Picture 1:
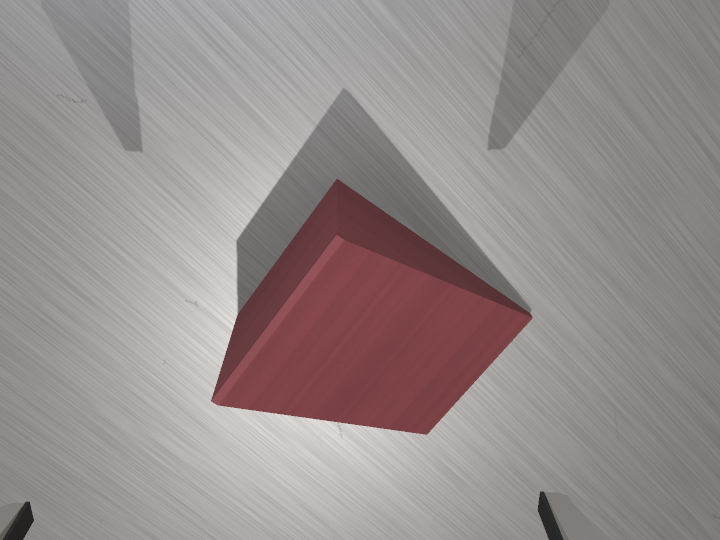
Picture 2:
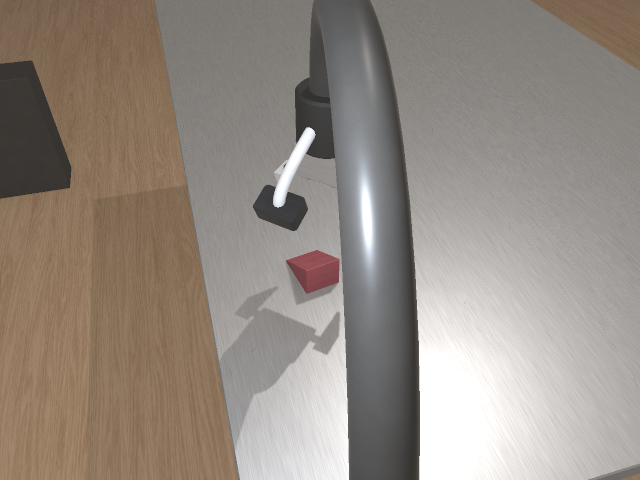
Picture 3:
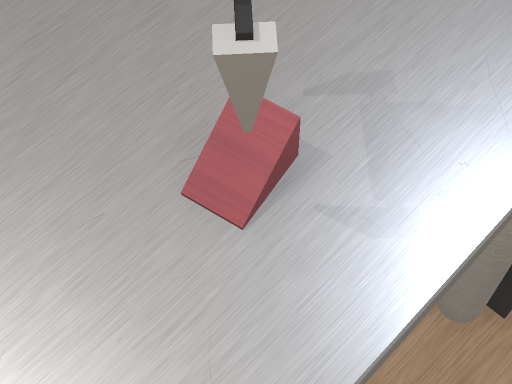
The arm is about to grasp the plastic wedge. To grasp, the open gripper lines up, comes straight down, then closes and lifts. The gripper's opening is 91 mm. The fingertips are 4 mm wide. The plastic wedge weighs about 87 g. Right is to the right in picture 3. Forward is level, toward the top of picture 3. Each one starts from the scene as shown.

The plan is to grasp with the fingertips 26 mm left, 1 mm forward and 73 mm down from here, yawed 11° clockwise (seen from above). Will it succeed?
No

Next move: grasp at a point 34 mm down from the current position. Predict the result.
The fingers miss it, and close on air.
